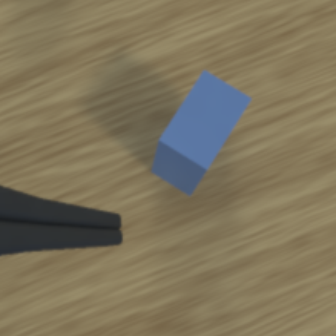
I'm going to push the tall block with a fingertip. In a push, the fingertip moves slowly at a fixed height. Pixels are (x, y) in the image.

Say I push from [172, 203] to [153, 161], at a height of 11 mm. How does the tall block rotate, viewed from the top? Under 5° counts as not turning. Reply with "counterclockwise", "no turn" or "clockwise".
clockwise
